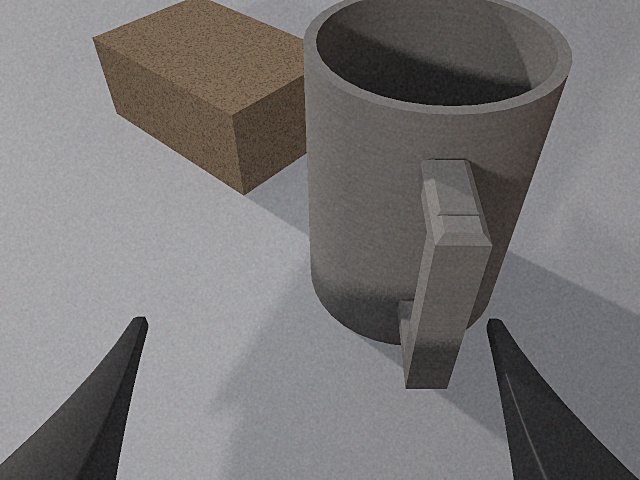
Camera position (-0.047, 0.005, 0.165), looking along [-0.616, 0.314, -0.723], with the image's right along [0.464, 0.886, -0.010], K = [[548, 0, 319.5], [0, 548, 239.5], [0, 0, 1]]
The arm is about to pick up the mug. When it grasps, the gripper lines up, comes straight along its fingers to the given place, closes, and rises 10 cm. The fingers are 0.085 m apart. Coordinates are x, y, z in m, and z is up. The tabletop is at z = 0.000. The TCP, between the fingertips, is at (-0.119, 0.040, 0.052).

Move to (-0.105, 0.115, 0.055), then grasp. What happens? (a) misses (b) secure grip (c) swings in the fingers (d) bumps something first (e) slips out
d
